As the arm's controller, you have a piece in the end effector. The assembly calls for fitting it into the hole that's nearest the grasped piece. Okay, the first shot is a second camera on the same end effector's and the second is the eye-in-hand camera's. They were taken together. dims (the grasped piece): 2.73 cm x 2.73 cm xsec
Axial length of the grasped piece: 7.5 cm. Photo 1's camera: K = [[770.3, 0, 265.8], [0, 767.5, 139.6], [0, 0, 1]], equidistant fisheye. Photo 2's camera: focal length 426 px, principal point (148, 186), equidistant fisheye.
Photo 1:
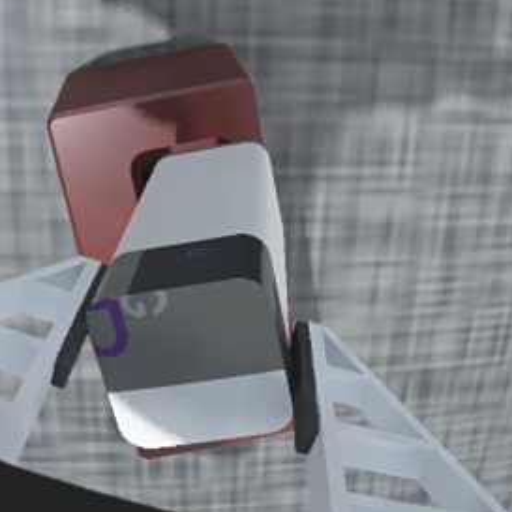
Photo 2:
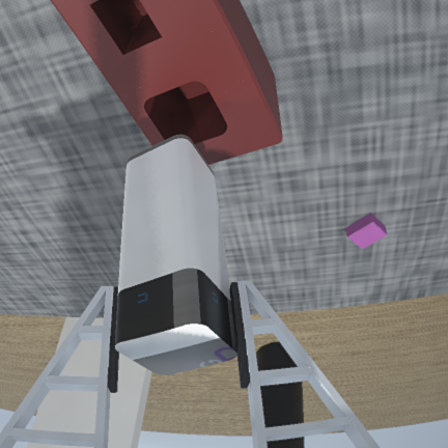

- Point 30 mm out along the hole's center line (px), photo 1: (197, 239)
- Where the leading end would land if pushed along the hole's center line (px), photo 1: (210, 168)

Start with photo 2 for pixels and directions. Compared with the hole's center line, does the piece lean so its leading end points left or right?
Left

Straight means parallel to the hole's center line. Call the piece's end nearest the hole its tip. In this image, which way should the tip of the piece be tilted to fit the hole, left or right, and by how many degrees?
Right, 9 degrees
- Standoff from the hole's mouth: 23.9 mm

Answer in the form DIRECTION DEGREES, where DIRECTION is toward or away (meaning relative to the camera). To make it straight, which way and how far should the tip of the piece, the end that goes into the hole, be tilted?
toward 2

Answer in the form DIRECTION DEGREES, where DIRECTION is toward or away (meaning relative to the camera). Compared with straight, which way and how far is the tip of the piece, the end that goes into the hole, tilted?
away 2
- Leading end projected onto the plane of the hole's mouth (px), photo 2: (178, 132)

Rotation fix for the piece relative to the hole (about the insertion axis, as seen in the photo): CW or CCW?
CW

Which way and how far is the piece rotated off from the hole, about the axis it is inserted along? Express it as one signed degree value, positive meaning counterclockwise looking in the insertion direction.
+2°
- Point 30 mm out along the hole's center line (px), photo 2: (177, 164)
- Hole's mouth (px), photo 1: (189, 193)
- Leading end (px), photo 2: (170, 169)

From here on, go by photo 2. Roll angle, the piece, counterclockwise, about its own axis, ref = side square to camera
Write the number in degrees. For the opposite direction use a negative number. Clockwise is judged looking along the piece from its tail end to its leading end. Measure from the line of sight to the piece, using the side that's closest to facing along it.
28

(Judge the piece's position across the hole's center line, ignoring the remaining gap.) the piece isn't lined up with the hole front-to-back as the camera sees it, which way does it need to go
forward, toward the camera
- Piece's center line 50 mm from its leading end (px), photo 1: (203, 294)

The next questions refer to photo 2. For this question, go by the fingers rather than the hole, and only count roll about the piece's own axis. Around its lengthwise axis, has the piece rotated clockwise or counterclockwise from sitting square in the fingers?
Counterclockwise
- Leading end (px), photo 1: (219, 201)
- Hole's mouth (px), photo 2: (186, 116)
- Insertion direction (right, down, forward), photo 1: [-0.16, -0.29, 0.94]
